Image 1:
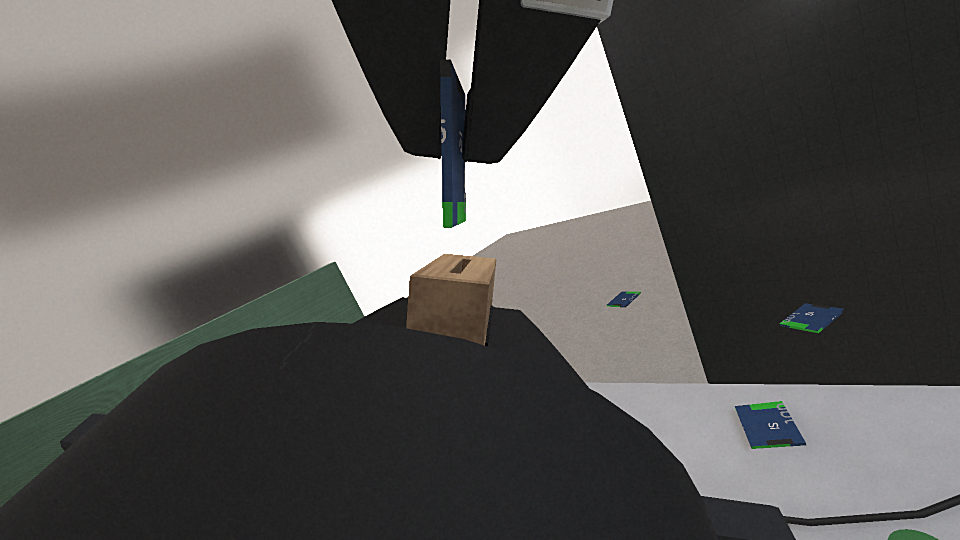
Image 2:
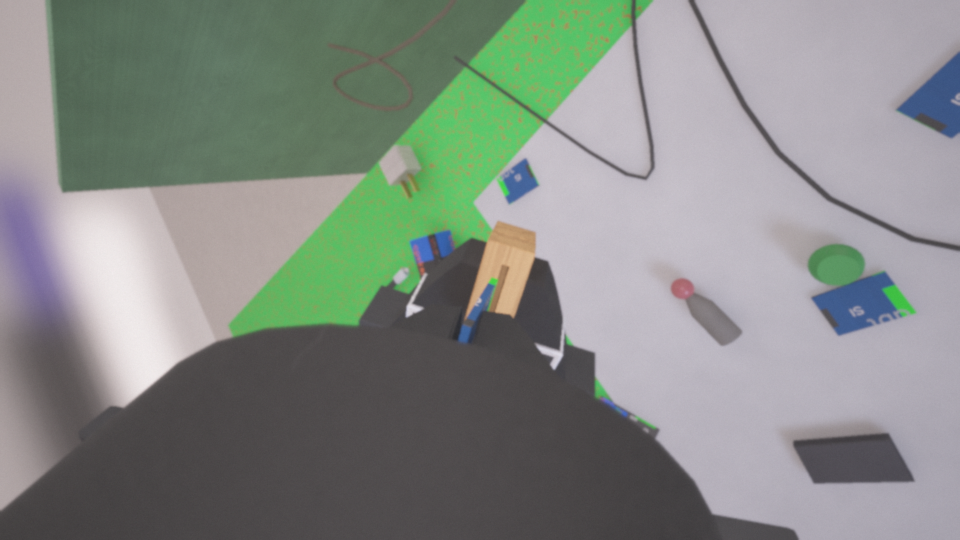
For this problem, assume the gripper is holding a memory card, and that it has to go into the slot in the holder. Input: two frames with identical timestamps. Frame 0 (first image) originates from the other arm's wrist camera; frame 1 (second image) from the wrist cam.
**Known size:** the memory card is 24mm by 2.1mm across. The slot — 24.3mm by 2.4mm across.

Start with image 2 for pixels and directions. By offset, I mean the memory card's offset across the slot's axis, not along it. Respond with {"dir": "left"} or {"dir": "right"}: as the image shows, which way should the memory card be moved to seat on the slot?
{"dir": "right"}
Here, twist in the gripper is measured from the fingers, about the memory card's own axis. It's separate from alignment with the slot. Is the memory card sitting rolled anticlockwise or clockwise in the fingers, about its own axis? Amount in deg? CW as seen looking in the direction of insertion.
10° clockwise
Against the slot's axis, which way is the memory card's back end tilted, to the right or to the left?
left
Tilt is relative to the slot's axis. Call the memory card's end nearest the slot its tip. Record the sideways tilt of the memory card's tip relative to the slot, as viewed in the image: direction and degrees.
Right, 5°
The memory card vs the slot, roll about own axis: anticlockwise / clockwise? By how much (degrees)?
0°
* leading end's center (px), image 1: (455, 224)
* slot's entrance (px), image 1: (461, 264)
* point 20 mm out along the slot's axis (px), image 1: (468, 180)
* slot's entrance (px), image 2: (495, 299)
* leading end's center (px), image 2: (484, 312)
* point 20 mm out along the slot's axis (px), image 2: (487, 326)
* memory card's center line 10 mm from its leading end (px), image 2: (476, 326)
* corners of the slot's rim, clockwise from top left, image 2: (502, 264), (509, 266), (488, 331), (481, 329)
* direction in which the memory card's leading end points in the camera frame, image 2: [0.23, -0.31, 0.92]
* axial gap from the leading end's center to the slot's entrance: 10 mm
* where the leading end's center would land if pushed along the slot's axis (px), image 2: (488, 300)
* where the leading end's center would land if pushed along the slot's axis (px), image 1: (452, 264)
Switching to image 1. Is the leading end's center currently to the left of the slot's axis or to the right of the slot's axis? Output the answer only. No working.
left
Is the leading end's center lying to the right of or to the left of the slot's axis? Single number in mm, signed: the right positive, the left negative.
-2
